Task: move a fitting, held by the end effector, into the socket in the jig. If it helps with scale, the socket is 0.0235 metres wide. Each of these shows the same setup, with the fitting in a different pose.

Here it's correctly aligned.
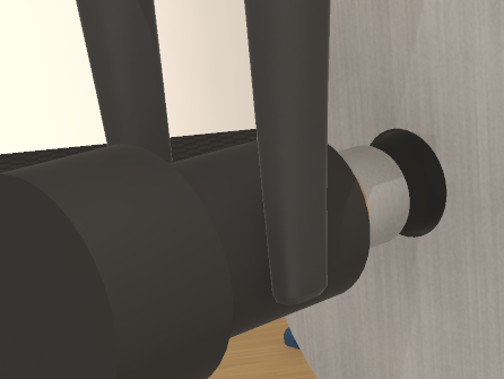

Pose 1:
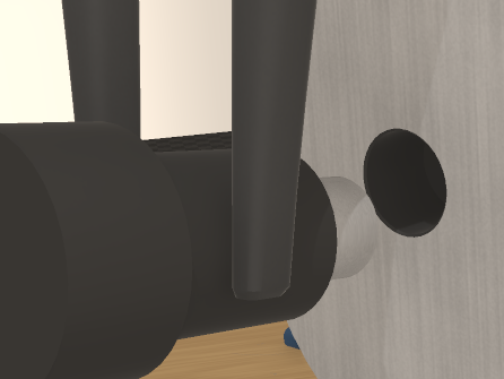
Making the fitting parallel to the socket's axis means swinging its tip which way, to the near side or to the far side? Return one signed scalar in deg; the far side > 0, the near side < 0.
-4.3
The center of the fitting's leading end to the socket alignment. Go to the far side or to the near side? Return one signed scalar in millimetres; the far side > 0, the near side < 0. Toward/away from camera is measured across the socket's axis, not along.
-2.6
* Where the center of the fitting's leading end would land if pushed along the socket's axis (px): (402, 205)
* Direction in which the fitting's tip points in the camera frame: [0.63, -0.12, 0.77]

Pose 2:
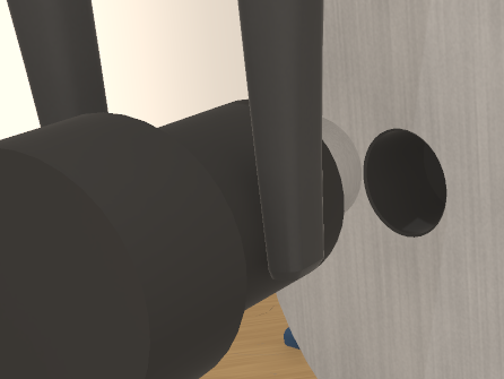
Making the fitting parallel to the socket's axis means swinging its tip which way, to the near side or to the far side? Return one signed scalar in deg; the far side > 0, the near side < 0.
-13.8
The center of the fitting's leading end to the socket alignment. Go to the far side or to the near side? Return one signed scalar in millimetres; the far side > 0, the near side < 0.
9.0
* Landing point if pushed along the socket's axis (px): (420, 135)
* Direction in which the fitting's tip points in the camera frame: [0.43, -0.32, 0.84]

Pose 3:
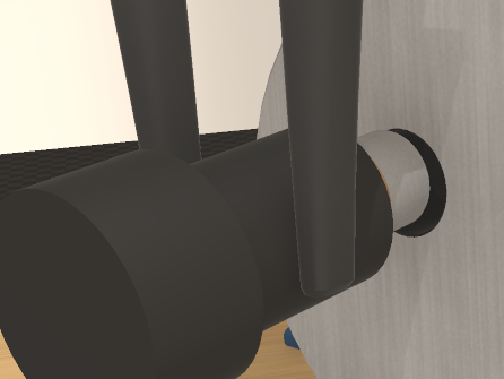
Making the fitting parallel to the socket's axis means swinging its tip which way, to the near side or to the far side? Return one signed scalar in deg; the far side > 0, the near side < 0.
1.1
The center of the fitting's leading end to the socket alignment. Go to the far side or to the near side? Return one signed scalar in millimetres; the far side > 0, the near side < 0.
1.3
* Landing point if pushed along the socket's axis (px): (404, 173)
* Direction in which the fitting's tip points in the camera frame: [0.64, -0.35, 0.69]

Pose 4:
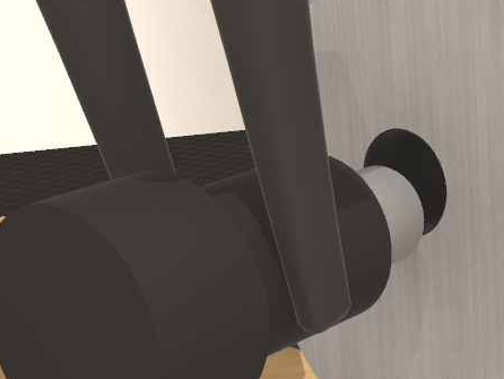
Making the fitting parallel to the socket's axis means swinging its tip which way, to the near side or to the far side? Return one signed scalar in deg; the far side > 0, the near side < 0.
-3.0
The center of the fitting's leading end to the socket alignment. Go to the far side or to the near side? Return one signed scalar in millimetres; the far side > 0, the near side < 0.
-1.2
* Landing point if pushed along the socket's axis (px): (407, 205)
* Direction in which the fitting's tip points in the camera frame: [0.60, -0.29, 0.74]

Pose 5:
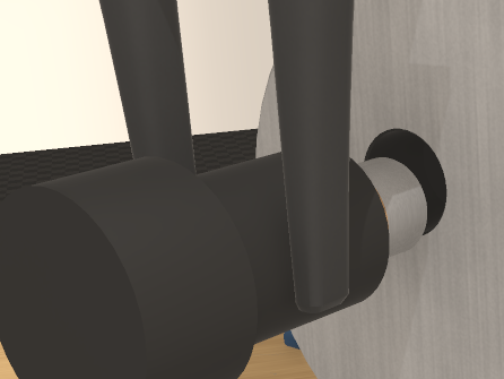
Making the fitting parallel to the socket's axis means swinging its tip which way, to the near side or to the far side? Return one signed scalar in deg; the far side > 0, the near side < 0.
0.2
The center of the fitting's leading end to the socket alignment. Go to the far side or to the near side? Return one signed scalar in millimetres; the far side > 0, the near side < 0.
-3.1
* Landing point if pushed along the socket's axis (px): (399, 201)
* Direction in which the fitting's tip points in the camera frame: [0.65, -0.28, 0.71]
